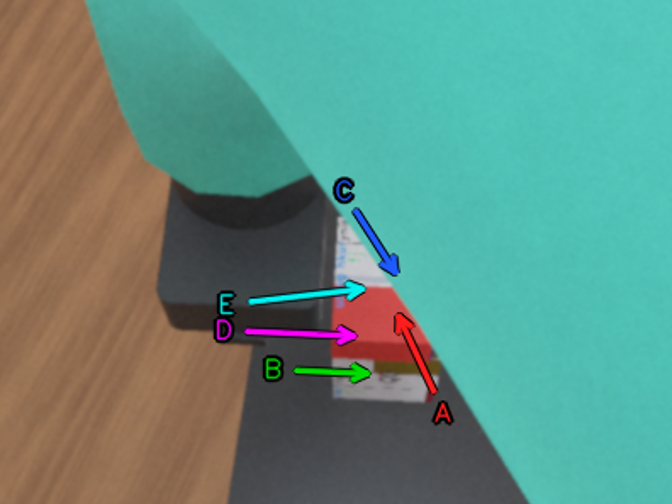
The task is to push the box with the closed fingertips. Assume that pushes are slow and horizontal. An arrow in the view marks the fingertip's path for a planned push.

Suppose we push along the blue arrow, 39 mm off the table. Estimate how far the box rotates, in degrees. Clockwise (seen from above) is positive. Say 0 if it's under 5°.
9
